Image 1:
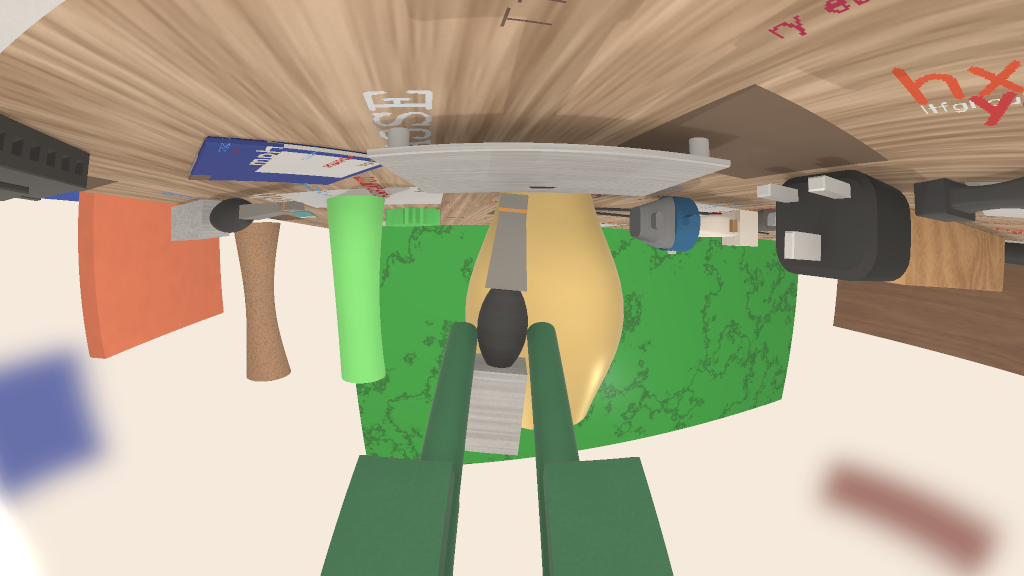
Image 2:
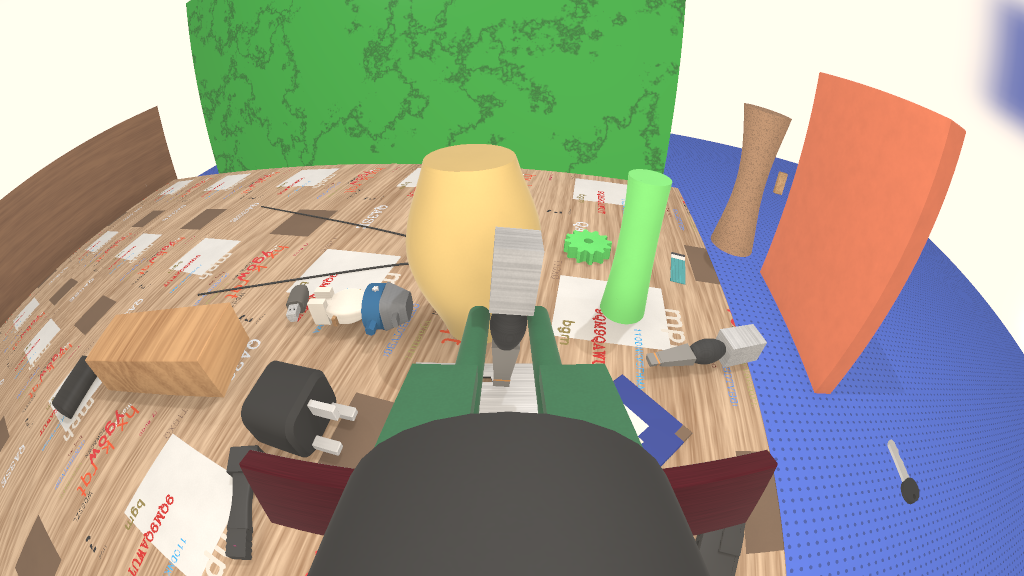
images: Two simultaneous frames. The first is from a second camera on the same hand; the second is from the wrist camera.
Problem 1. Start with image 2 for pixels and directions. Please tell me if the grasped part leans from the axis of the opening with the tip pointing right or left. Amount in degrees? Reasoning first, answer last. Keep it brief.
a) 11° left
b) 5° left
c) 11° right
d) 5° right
Tip at [501, 384]
50 mm back along its center line: [509, 312]
If it were straight, that would be at [499, 314]
The difference has a component of 10.5 px right
At about 2.27 px/mm, that's 10.5 / 2.27 = 4.6 mm
Its back end leans asin(4.6 / 50) = 5° that way, so its tip points left
Answer: b

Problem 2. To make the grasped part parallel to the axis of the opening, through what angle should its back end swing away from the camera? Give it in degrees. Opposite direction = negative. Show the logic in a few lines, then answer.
If it were straight, the grasped part would be seen about 37° from end-on
It's seen about 39° from end-on
Its back end leans 39 - 37 = 2° away from the camera, so its tip points toward the camera
Answer: -2

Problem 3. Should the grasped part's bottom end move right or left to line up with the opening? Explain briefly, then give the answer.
Tip at [501, 384], opening at [484, 379]
Gap along the axis ≈ 3.3 mm
Pushed straight in, it lands at [501, 388]
Its miss has a component of 16.4 px right
Scale that way ≈ 1.84 px/mm
Offset = 16.4 / 1.84 = 8.9 mm
Answer: left

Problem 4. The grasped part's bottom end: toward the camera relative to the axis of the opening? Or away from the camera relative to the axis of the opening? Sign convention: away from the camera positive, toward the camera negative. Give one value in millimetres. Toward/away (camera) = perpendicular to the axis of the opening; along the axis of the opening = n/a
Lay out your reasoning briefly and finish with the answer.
Image 2: tip at [501, 384], opening at [484, 379]
Image 1: tip at [514, 194], opening at [542, 187]
Let g be the gap along the axis, d the offset away from image 2's camera, and s the offset to the right in image 2
s ≈ 8.9 mm
In image 2 it looks -3.4 mm out along the axis: 0.62 g + 0.78 d - 0.03 s = -3.4
In image 1 it looks 2.2 mm out along the axis: 0.99 g + 0.16 d = 2.2
Solving: g = 3.3 mm, d = -6.6 mm
Answer: -6.6

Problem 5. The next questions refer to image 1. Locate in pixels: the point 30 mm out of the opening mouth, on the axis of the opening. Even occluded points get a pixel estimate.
[541, 275]

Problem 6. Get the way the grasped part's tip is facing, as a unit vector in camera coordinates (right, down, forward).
[0.09, -0.98, -0.16]

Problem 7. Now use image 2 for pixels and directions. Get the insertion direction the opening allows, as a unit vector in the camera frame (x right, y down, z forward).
[0.00, 0.78, 0.63]

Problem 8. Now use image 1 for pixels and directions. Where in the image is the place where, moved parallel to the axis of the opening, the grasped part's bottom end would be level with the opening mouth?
[514, 184]

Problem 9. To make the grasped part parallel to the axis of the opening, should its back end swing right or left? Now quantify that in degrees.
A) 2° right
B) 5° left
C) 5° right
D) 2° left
C

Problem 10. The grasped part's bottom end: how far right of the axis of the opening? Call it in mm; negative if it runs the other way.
-9.0

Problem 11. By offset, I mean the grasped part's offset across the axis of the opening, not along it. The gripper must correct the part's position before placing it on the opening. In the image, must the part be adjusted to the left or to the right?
To the right
